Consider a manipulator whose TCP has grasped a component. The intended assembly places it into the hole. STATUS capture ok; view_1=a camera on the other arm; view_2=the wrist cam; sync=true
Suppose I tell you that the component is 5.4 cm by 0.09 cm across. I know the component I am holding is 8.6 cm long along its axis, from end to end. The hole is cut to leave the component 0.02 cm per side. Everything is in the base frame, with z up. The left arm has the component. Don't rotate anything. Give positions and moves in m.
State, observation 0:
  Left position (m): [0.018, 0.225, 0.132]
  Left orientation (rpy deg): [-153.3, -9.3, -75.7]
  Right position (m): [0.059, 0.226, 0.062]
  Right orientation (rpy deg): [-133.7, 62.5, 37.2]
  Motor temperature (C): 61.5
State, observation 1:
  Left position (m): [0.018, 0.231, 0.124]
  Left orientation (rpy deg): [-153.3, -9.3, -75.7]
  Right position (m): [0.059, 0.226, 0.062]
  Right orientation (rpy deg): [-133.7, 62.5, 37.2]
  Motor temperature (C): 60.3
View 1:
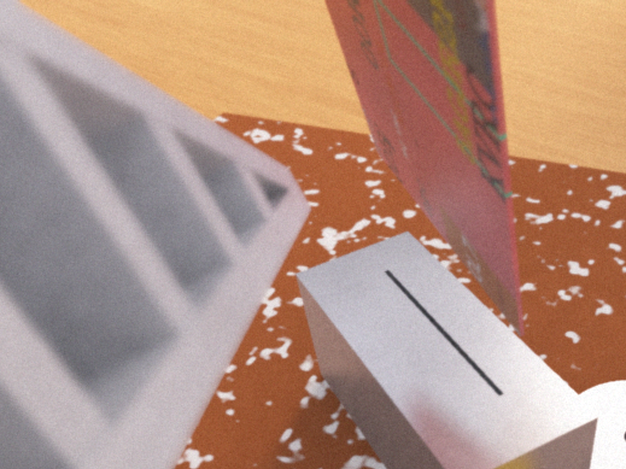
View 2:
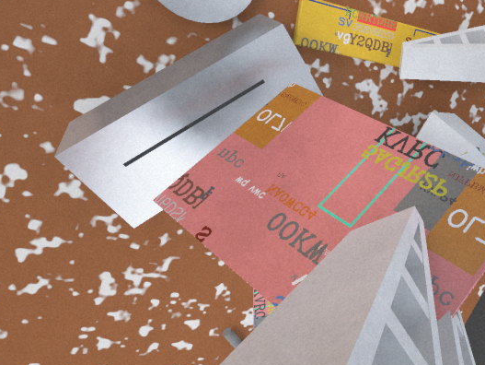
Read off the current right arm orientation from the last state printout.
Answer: [-133.7, 62.5, 37.2]
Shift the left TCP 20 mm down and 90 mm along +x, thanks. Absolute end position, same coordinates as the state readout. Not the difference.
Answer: [0.108, 0.231, 0.104]
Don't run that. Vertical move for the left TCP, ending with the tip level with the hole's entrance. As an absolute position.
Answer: [0.018, 0.231, 0.096]
